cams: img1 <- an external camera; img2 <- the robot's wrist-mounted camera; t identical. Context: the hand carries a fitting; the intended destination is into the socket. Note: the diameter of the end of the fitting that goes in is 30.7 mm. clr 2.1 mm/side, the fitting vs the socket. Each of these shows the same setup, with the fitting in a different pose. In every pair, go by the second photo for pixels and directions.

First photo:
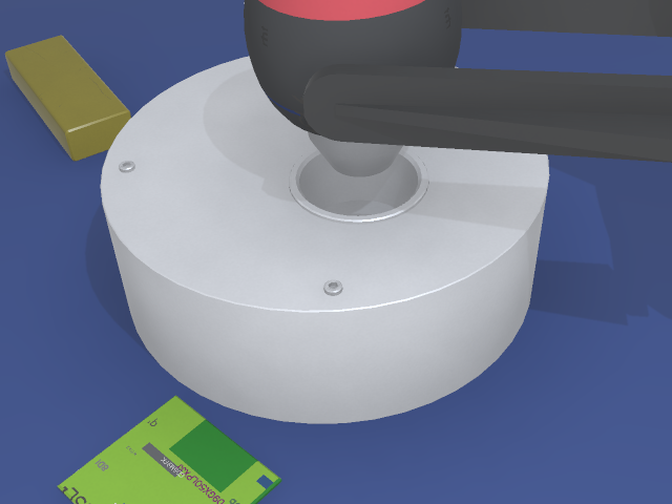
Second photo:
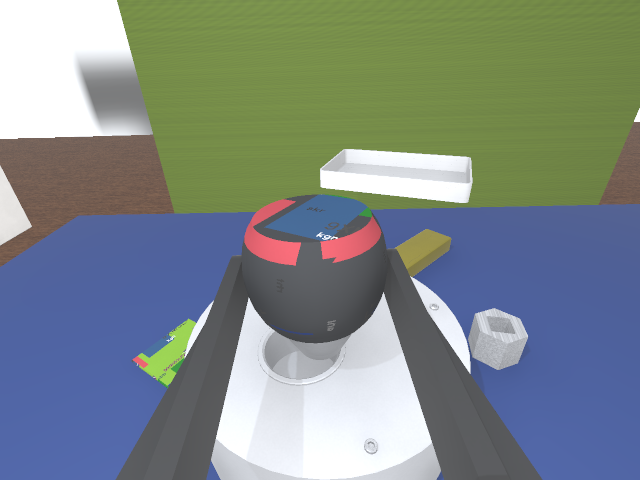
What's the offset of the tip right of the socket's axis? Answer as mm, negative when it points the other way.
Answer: +9
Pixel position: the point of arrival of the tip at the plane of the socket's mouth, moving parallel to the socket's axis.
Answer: (320, 344)

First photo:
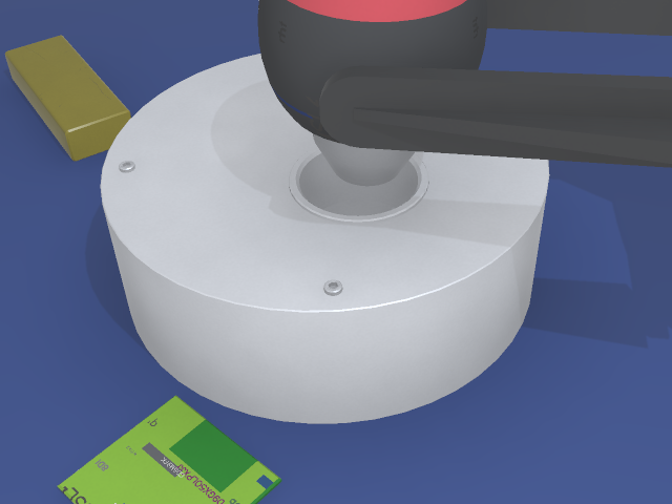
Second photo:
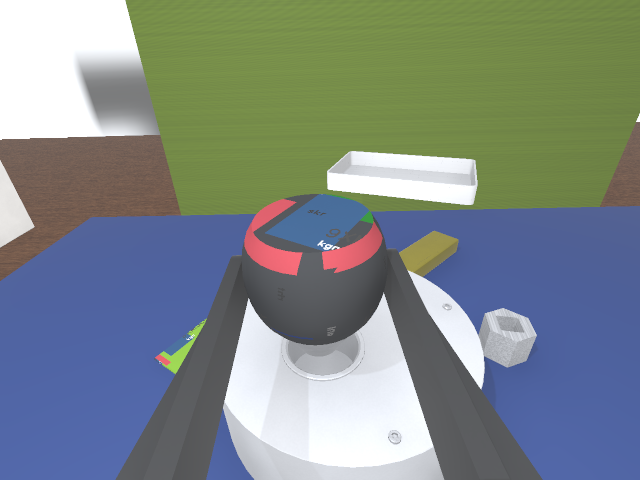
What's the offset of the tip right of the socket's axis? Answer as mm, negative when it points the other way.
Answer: -2
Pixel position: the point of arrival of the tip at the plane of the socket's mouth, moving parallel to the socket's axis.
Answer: (319, 347)

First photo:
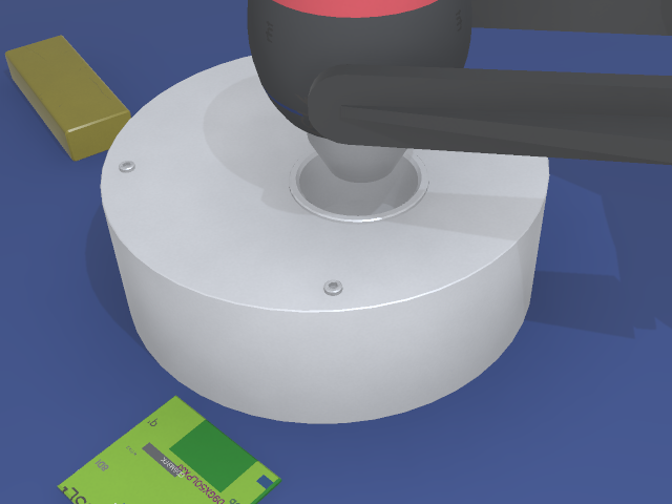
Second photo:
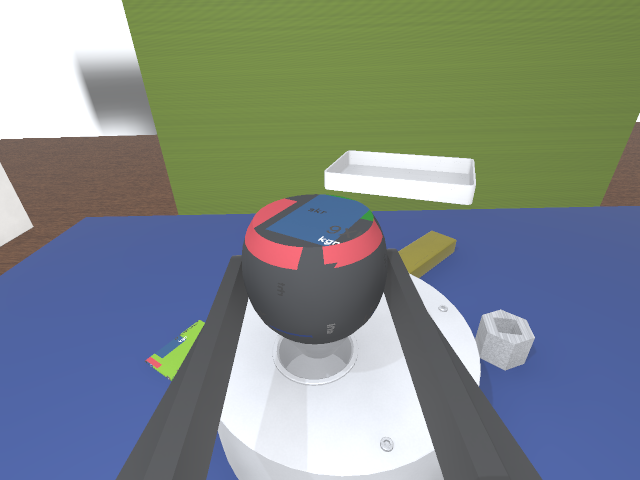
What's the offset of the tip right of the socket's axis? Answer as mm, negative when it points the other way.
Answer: +2
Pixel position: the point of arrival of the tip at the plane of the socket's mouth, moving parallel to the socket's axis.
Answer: (318, 347)

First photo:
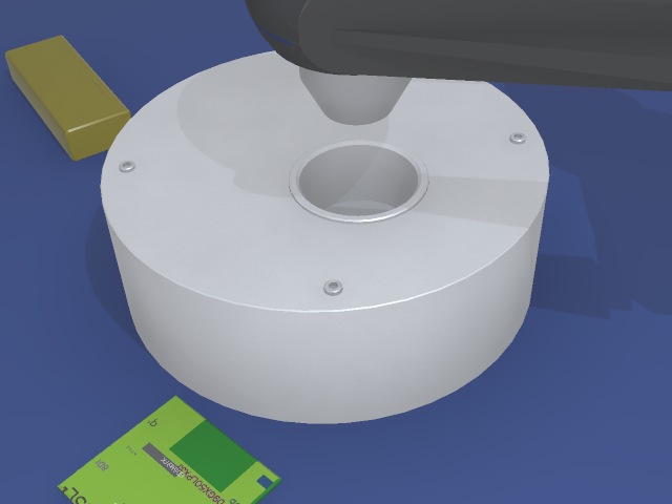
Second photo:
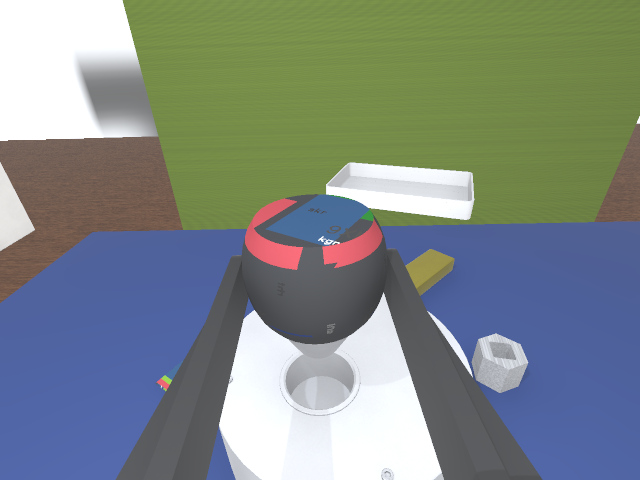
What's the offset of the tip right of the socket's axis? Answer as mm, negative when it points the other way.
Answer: 0
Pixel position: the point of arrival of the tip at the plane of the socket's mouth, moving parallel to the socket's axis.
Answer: (319, 375)

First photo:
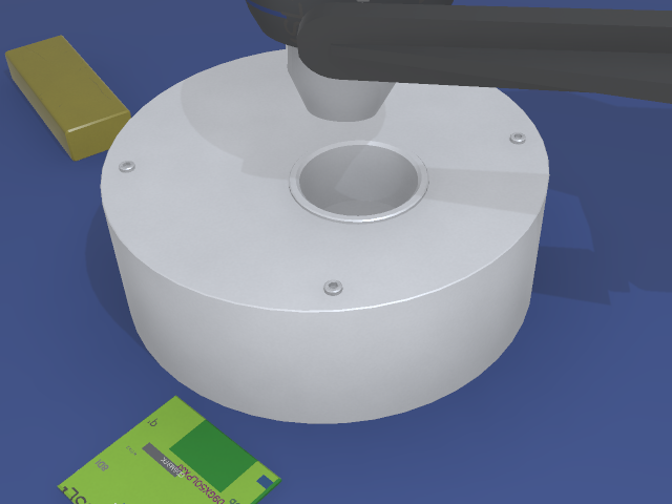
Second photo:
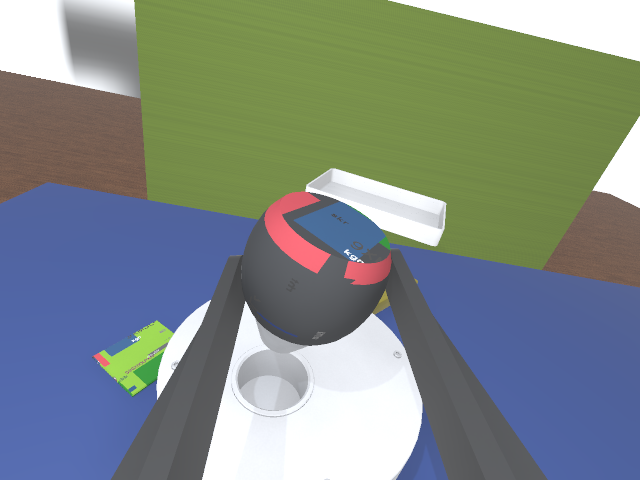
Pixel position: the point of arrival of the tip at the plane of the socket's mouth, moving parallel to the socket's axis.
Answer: (274, 368)

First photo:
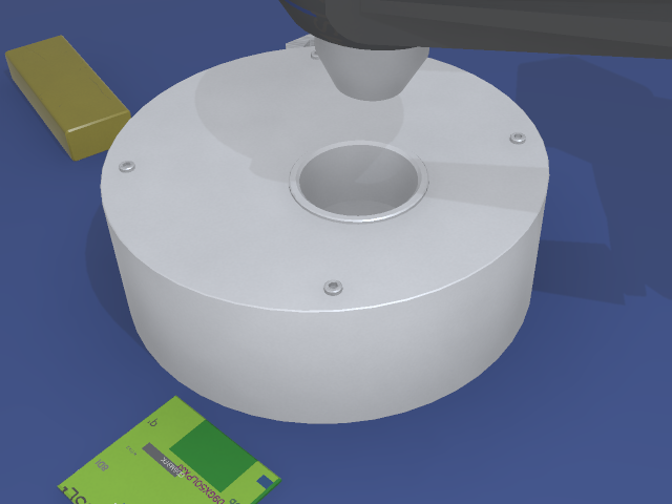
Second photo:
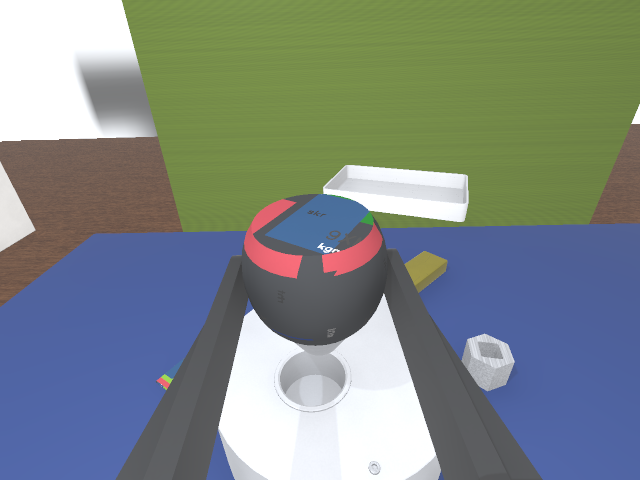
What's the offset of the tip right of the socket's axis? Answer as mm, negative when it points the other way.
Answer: +4
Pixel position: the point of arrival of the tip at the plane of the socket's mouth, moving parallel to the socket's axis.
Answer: (321, 378)
